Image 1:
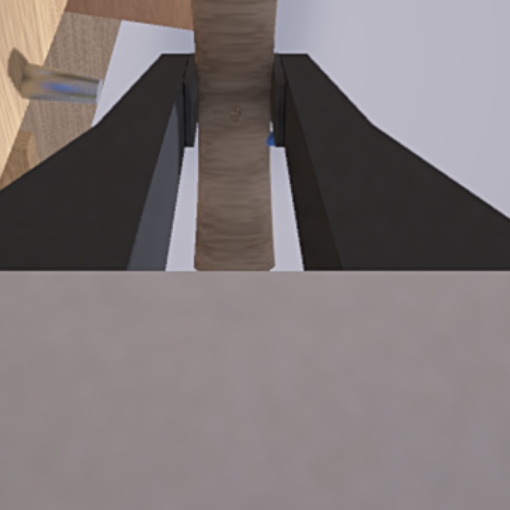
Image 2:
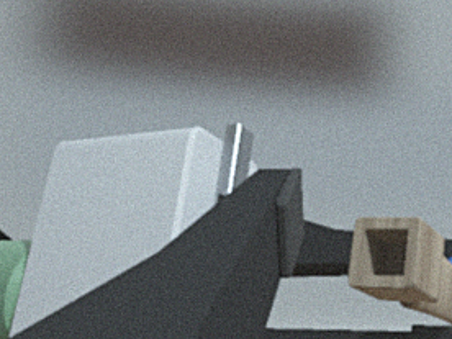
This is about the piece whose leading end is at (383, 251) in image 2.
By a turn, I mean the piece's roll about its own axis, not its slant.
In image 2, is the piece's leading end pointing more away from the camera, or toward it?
Toward
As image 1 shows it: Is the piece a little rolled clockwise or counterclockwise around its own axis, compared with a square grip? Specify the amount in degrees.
Counterclockwise, 2°
